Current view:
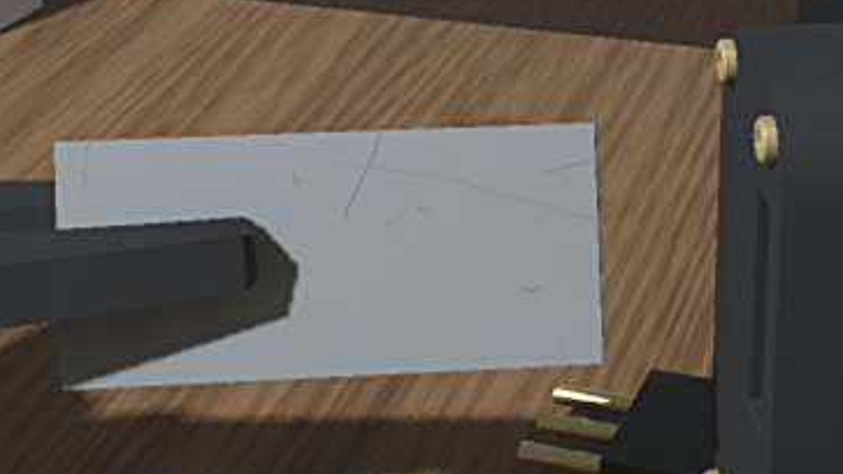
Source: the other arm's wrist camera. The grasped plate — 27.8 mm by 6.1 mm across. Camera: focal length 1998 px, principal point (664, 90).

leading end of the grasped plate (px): (598, 242)
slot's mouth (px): (757, 308)
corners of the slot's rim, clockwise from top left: (755, 181), (769, 210), (759, 431), (746, 398)
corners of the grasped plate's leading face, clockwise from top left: (592, 124), (595, 122), (604, 363), (600, 358)
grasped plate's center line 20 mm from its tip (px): (426, 249)
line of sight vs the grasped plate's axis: 86 degrees
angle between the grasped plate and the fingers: 4 degrees
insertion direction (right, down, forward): [0.98, -0.06, 0.17]
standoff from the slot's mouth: 16.1 mm
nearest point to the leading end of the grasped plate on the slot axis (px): (616, 319)
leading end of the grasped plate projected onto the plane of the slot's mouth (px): (732, 232)

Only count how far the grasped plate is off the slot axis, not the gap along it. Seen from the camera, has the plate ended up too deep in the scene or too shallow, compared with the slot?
Too deep

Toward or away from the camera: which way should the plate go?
Toward the camera

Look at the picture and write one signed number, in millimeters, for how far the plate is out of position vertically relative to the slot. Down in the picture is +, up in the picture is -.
-8.9 mm

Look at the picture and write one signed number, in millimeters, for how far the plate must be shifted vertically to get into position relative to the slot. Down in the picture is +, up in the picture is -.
+8.9 mm

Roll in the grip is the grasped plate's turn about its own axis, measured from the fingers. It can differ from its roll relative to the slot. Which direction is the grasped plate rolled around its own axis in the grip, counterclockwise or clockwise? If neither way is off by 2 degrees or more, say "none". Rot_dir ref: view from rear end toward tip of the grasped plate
counterclockwise

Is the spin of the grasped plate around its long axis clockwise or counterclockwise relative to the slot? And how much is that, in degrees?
27 degrees counterclockwise

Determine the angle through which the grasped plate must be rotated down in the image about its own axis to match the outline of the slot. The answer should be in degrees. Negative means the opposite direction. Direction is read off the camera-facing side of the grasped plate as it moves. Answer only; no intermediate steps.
27

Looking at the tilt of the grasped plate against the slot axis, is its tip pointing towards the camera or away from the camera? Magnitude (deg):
3 degrees towards

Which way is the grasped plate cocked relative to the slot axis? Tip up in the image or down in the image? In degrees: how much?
2 degrees down

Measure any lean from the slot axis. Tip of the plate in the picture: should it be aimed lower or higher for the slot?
higher
